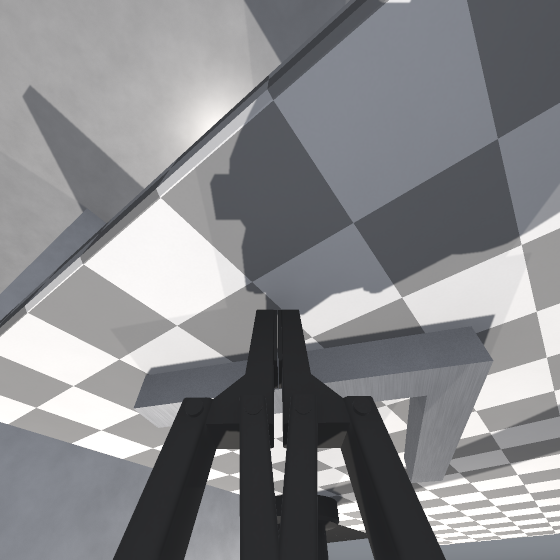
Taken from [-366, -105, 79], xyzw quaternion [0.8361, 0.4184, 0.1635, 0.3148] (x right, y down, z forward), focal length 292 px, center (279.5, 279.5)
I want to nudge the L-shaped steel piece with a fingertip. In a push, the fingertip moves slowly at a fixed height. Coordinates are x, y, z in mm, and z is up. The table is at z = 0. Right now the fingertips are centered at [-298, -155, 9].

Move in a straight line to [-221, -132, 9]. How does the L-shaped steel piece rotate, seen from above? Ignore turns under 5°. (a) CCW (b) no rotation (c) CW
c
